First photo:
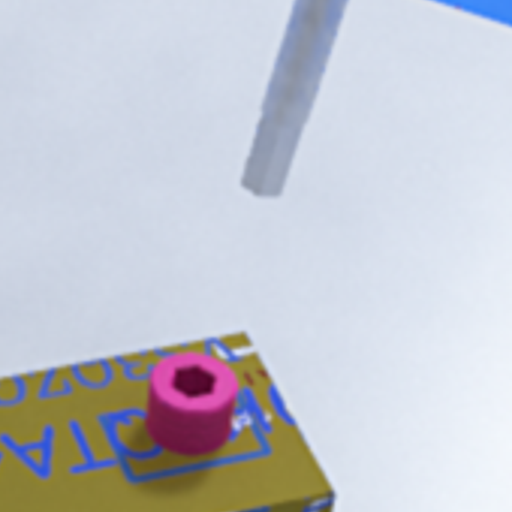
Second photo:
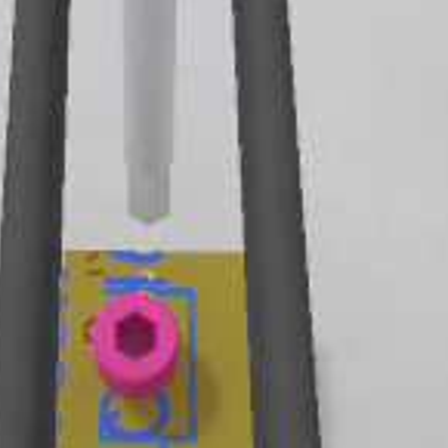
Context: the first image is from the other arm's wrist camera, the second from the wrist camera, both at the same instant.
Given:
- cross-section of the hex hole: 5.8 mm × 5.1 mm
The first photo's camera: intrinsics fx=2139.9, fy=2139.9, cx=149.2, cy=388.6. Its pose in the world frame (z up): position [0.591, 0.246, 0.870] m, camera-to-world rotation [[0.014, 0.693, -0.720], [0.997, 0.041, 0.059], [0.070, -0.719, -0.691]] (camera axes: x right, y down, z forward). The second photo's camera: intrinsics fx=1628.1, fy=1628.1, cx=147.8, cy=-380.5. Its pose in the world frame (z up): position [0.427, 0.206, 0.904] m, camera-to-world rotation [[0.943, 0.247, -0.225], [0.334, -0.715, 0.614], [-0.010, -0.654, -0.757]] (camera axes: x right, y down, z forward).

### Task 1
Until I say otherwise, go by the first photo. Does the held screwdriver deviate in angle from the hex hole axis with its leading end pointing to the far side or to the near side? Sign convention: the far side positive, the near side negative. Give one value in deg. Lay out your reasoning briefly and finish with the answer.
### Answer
If it were straight, the held screwdriver would be seen about 52° from end-on
It's seen about 56° from end-on
Its top leans 56 - 52 = 4° to the far side, so its leading end points to the near side
Answer: -4

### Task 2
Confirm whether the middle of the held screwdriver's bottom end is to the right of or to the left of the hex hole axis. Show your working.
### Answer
Leading end at [261, 186], hex hole at [193, 381]
Gap along the axis ≈ 30.9 mm
Pushed straight in, it lands at [234, 384]
Its miss has a component of 40.8 px right
Scale that way ≈ 8.19 px/mm
Offset = 40.8 / 8.19 = 5.0 mm
Answer: Right

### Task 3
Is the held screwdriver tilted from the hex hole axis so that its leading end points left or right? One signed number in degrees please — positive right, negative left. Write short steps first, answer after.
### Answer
Leading end at [261, 186]
20 mm back along its center line: [309, 36]
If it were straight, that would be at [281, 37]
The difference has a component of 28.5 px right
At about 9.44 px/mm, that's 28.5 / 9.44 = 3.0 mm
Its top leans asin(3.0 / 20) = 9° that way, so its leading end points left
Answer: -9
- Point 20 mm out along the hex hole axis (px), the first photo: [208, 256]
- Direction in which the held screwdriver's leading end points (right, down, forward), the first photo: [-0.23, 0.73, 0.64]
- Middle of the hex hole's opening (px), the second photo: [136, 335]
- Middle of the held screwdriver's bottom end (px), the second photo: [148, 205]
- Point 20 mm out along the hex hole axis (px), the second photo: [133, 280]
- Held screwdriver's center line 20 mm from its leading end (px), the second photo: [149, 103]
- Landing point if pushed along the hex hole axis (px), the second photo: [151, 298]
